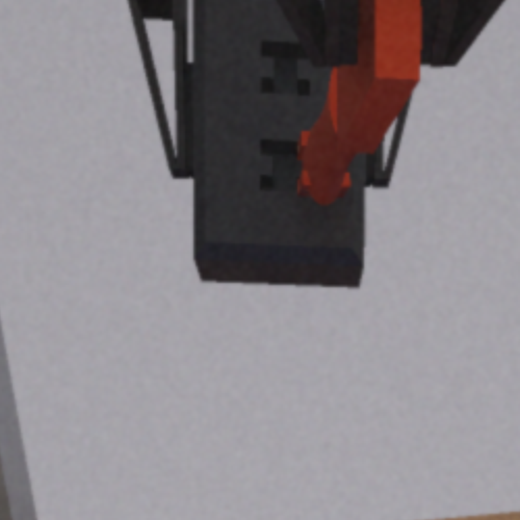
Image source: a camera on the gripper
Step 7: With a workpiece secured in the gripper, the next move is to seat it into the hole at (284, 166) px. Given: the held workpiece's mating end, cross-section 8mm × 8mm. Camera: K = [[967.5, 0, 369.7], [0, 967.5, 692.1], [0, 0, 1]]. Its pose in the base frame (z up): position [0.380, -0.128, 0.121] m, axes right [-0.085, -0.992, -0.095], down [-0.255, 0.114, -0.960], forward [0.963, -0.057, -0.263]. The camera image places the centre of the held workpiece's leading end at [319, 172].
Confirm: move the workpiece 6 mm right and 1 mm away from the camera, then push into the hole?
No. That move goes the wrong way. Swing the workpiece's rear end 6° left and 7° away from the camera, pivoting on its leading end. Roll it 2° clockwise, as seen from its rear end. Shift the workpiece 6 mm left and 1 mm away from the camera. Then slide it straight in.

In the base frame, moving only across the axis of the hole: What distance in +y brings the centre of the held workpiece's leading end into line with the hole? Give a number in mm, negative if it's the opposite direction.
6

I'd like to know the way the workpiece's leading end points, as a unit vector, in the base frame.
[1.00, 0.09, 0.01]

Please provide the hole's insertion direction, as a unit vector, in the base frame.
[0.99, 0.00, -0.13]

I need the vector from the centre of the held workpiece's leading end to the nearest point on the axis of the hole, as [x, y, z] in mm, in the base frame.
[0.2, 5.9, 1.8]
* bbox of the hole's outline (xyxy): [260, 139, 309, 192]
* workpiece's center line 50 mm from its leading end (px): [369, 68]
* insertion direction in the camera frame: [-0.07, -0.13, 0.99]
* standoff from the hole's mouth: 1 mm
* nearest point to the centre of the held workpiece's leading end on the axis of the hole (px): [284, 163]
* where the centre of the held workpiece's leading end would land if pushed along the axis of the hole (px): [319, 174]
